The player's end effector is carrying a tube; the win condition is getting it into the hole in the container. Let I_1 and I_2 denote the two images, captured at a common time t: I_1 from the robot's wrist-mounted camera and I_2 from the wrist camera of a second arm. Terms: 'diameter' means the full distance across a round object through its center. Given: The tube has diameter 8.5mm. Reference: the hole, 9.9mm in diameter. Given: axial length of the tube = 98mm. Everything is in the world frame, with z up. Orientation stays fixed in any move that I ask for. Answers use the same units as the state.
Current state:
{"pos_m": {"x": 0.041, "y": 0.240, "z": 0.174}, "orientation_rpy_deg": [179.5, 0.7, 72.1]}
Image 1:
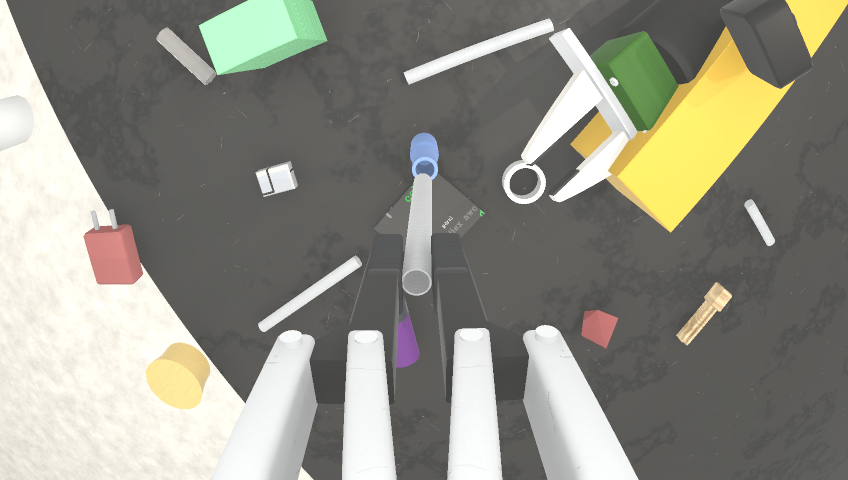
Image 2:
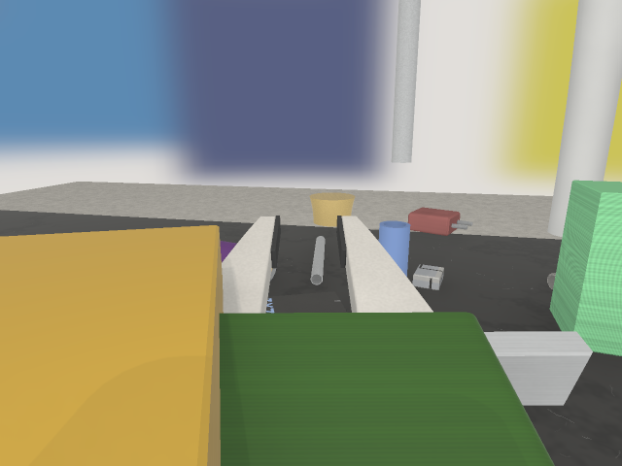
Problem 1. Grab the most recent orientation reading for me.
[179.5, 0.7, 72.1]
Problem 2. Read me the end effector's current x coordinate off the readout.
0.041 m
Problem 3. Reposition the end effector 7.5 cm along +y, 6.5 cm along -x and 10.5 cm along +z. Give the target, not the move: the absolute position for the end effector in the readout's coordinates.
{"x": -0.024, "y": 0.315, "z": 0.279}
